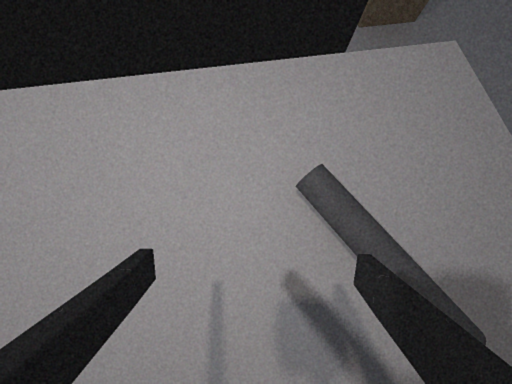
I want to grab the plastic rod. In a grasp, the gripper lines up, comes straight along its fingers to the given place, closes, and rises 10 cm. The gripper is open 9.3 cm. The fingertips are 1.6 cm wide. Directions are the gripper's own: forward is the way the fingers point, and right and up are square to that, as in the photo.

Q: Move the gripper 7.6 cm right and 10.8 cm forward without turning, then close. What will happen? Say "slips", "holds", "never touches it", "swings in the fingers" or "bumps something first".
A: swings in the fingers

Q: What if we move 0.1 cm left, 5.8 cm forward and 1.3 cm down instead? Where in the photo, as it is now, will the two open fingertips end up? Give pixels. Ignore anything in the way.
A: (192, 236) and (316, 240)

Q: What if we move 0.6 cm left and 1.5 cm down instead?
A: (144, 291) and (338, 296)

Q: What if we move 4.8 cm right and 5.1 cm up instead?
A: (262, 156) and (490, 162)

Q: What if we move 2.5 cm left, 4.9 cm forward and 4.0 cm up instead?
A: (148, 166) and (291, 170)

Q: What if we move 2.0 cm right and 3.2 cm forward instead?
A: (212, 236) and (363, 239)

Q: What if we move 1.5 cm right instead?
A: (187, 265) and (388, 270)

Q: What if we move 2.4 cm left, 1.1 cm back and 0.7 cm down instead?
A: (88, 291) and (308, 297)

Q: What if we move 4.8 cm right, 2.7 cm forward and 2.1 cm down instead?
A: (256, 272) and (408, 276)
